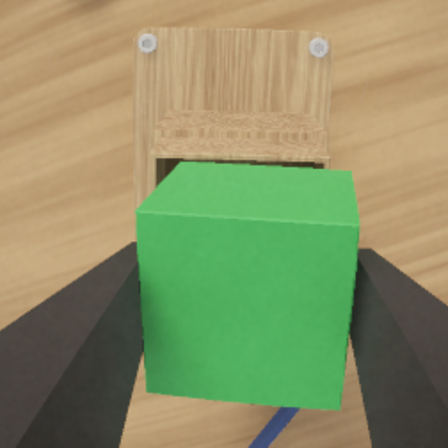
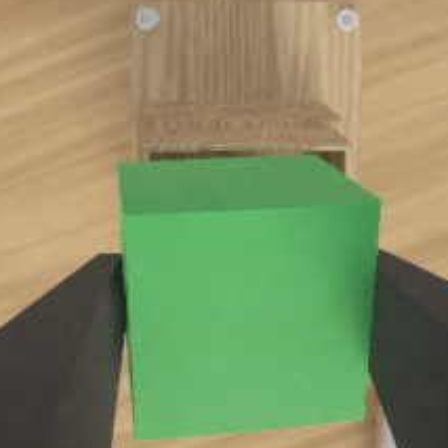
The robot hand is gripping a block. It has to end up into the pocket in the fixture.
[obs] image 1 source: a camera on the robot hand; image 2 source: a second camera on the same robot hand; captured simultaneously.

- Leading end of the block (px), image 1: (263, 245)
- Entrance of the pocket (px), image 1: (237, 239)
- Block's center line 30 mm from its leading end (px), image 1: (248, 297)
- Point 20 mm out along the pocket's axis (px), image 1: (237, 270)
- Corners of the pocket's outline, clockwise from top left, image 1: (155, 158), (324, 162), (313, 313), (158, 309)
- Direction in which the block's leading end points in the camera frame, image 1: [0.11, -0.32, 0.94]
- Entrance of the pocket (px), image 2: (247, 245)
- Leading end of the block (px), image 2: (218, 252)
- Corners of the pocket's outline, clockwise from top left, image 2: (148, 151), (346, 151), (336, 329), (153, 331)
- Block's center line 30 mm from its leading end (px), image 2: (244, 306)
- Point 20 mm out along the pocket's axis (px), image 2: (253, 278)
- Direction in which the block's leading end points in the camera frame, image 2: [-0.11, -0.25, 0.96]
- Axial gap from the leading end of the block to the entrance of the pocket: 4.2 mm
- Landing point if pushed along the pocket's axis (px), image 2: (218, 246)
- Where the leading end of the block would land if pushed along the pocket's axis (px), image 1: (262, 239)
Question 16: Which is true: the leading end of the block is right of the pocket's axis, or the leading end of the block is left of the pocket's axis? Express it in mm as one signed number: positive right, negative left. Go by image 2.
-6.4
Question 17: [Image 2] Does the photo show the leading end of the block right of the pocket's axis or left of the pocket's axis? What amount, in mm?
Left, 6.4 mm
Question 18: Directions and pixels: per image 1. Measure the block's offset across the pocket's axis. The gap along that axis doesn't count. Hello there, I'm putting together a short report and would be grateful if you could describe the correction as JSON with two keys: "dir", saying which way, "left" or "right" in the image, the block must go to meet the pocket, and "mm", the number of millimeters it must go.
{"dir": "left", "mm": 6.4}
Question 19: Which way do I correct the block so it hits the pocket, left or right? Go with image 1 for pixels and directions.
left
